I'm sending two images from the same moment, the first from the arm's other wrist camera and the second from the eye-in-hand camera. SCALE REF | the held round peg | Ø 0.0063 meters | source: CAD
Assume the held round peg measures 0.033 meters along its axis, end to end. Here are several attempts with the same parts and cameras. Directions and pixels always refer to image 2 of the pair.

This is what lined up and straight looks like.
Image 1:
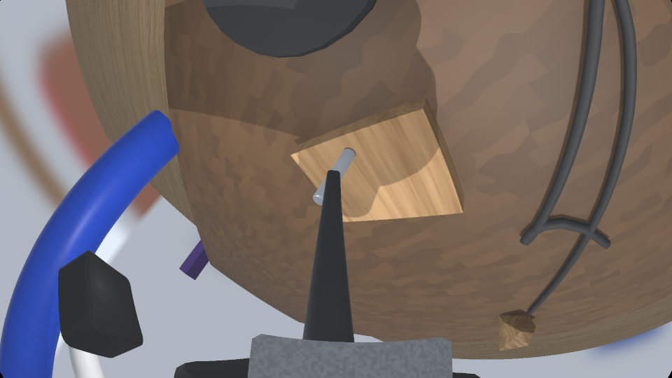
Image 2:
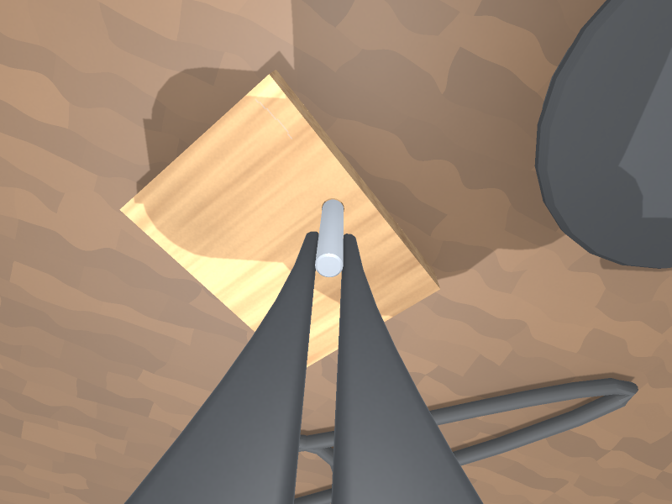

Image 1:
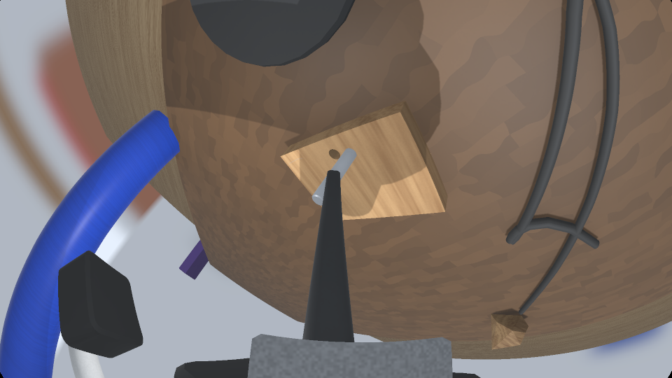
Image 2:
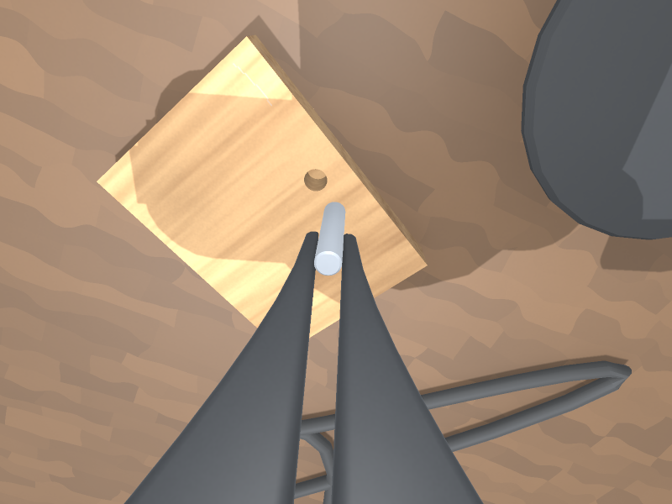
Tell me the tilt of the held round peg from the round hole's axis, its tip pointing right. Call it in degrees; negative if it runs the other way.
2
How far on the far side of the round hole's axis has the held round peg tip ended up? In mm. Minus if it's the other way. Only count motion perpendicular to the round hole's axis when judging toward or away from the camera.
8.4
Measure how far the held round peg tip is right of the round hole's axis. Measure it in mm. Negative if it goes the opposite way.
6.5
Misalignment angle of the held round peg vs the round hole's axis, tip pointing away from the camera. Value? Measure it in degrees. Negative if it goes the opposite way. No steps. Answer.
2
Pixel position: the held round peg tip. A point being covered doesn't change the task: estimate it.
(334, 211)
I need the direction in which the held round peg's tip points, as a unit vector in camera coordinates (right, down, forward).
[0.04, -0.45, 0.89]

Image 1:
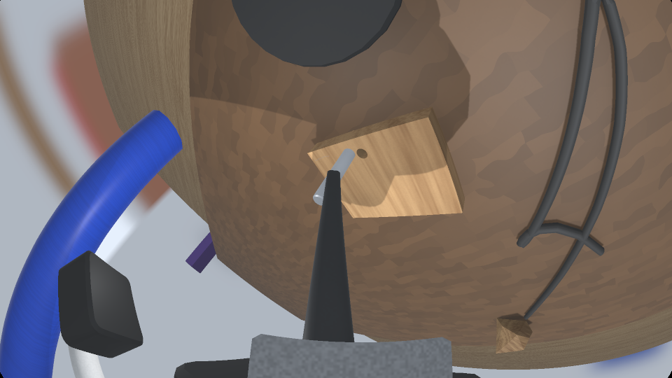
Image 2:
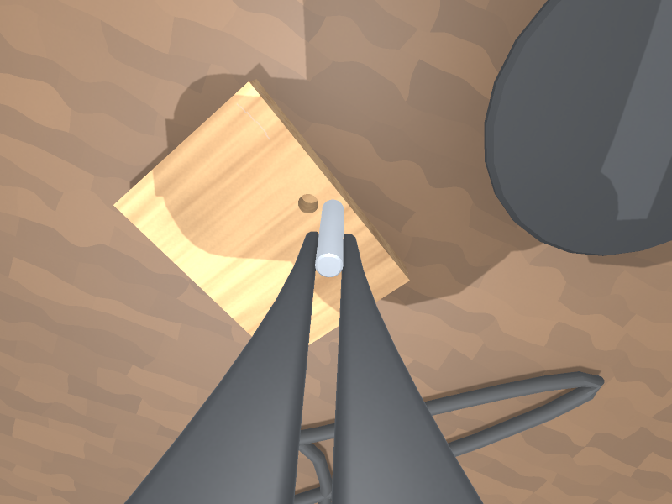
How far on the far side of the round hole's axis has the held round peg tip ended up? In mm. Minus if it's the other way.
-3.8
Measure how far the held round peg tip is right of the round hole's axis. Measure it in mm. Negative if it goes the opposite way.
7.7
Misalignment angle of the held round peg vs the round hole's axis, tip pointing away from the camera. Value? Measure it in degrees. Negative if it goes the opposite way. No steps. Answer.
-4
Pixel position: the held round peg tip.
(332, 208)
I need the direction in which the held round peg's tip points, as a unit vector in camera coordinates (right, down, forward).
[0.02, -0.48, 0.88]

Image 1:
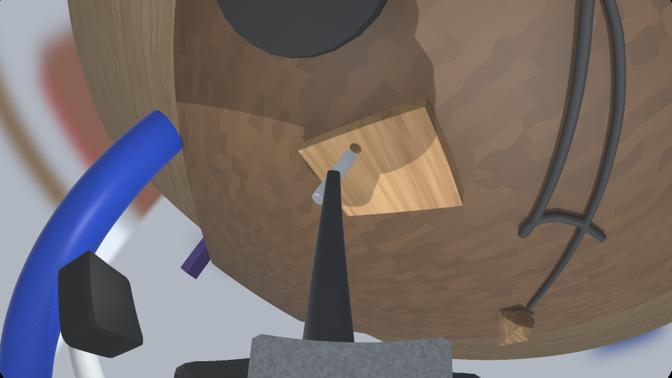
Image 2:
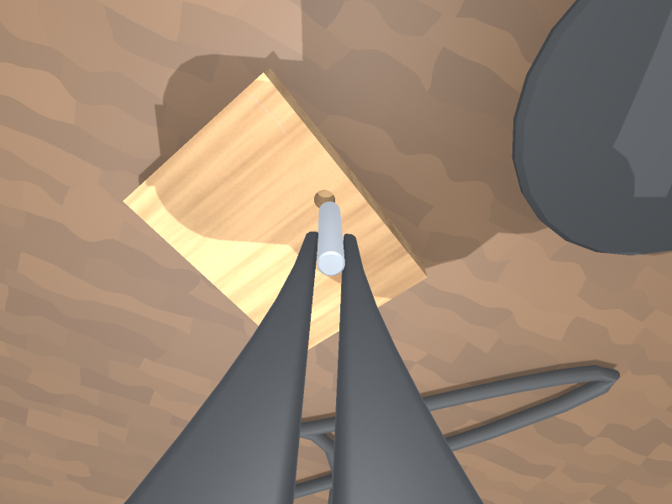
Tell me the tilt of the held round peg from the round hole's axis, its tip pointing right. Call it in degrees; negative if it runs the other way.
-2
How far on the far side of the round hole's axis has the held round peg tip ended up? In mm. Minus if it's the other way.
0.1
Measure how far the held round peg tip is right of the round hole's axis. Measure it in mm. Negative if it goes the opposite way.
1.8
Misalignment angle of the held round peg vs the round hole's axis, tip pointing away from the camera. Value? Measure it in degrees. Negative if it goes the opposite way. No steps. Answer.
2
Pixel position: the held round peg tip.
(329, 211)
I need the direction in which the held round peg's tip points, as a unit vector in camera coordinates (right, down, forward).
[-0.02, -0.45, 0.89]
